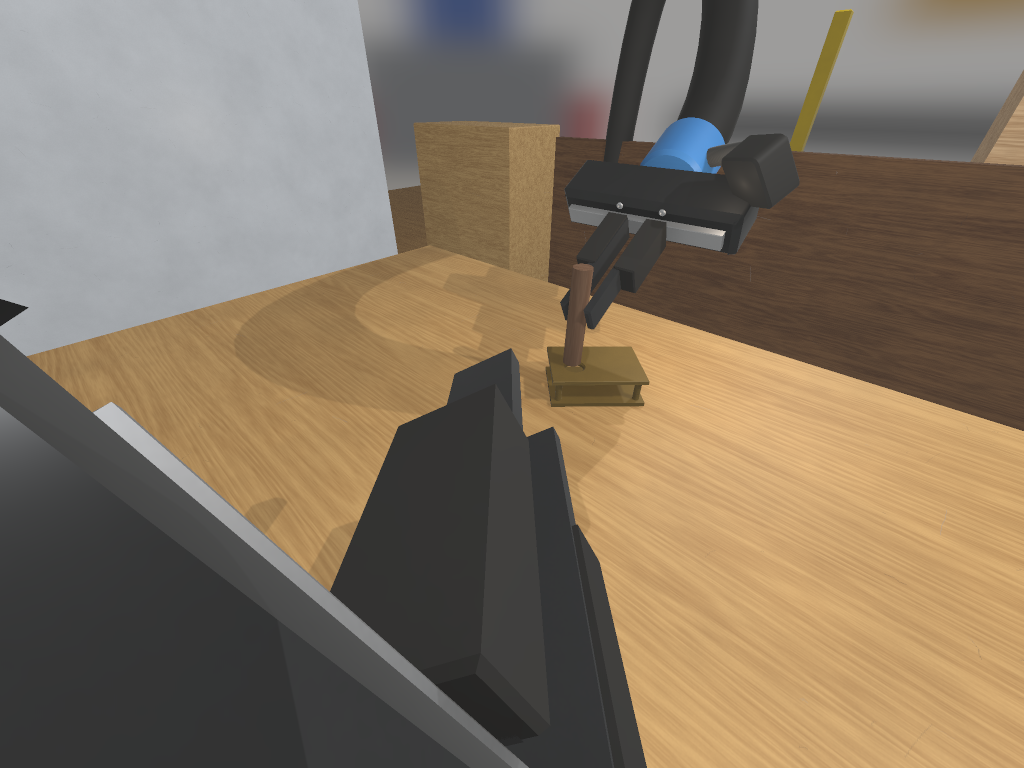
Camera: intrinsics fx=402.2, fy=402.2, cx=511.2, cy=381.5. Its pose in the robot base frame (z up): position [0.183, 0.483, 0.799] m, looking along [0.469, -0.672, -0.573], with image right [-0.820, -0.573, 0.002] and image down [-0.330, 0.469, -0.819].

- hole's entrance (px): x=574, y=366
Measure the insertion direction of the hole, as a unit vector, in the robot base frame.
[0.00, 0.00, -1.00]
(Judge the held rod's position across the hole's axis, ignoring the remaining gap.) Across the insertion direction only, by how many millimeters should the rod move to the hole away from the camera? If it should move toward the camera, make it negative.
-3.8 mm
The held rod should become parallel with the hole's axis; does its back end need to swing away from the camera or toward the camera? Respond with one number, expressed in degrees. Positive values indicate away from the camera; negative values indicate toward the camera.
0
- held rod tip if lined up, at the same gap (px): x=574, y=364
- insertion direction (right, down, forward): [0.00, 0.82, 0.57]
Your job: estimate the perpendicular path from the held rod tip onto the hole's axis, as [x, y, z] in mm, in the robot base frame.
[-3.9, 2.4, 0.0]
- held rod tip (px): x=571, y=361
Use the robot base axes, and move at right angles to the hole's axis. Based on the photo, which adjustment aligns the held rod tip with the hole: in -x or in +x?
-x
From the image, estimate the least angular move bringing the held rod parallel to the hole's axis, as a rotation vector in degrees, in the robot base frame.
[0, 1, 0]
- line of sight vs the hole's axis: 58 degrees
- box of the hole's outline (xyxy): [565, 361, 584, 371]
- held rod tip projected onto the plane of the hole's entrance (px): x=571, y=363
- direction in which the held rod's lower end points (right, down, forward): [-0.02, 0.81, 0.58]
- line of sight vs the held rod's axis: 58 degrees
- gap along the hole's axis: 1.8 mm
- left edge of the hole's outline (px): x=565, y=365
